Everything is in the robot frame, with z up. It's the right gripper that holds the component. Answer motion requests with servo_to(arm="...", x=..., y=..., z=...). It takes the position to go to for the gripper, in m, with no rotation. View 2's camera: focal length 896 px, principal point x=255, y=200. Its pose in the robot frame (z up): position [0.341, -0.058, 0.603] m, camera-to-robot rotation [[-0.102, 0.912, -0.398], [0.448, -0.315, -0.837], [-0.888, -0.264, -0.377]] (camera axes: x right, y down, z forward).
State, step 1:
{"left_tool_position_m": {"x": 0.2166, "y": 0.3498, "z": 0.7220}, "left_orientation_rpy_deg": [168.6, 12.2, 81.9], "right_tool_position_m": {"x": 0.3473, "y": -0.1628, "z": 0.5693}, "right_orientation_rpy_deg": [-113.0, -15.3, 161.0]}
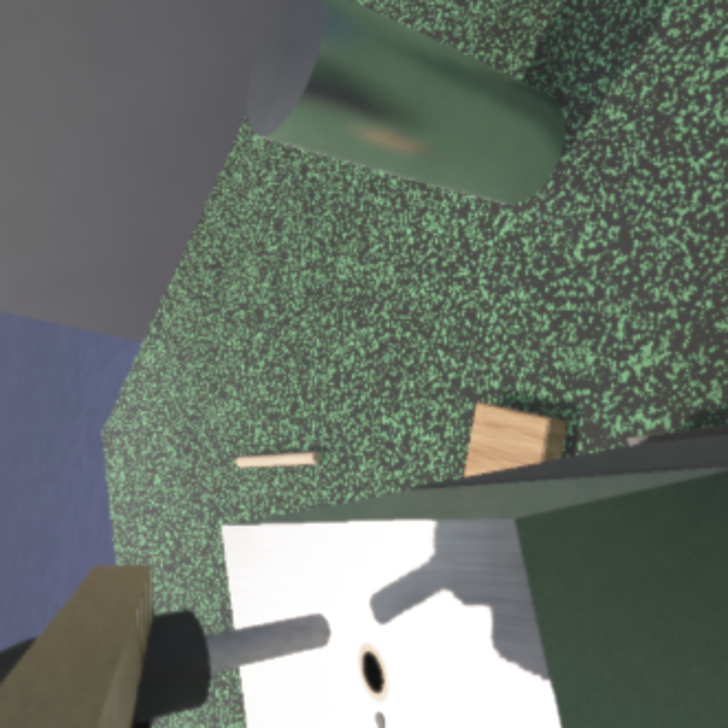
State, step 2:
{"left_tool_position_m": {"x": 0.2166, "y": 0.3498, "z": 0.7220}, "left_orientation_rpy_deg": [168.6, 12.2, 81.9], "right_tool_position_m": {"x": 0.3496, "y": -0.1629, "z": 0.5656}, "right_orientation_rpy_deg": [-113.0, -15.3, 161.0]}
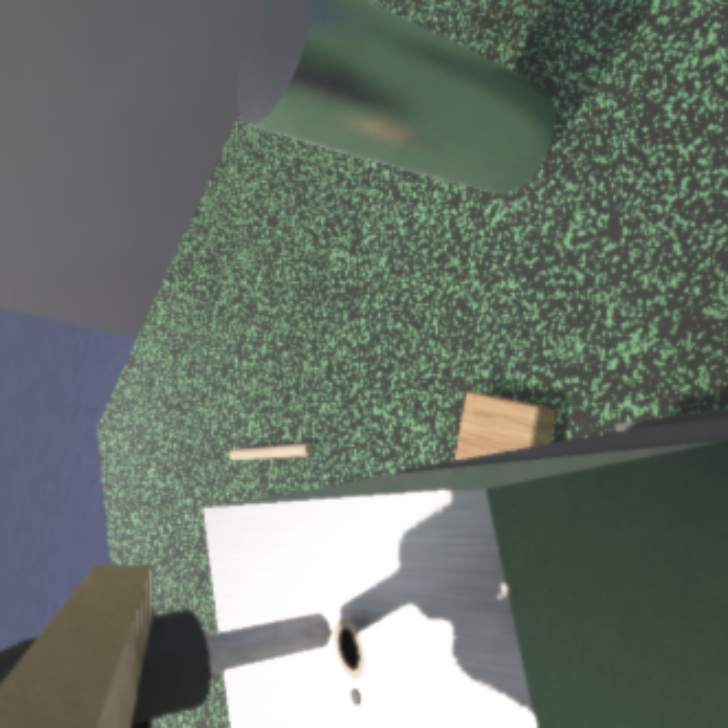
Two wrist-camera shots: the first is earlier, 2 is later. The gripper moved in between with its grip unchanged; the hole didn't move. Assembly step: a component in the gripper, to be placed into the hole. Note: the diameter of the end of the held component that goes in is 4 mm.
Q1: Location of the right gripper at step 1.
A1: {"x": 0.3473, "y": -0.1628, "z": 0.5693}
